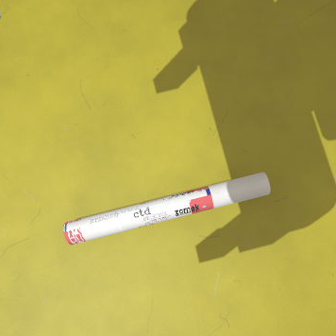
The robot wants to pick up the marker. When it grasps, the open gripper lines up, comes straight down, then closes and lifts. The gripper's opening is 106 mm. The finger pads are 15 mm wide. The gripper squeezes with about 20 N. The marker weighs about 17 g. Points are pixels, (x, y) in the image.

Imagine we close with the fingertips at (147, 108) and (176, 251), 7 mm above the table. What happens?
It's held firmly, and lifts cleanly.
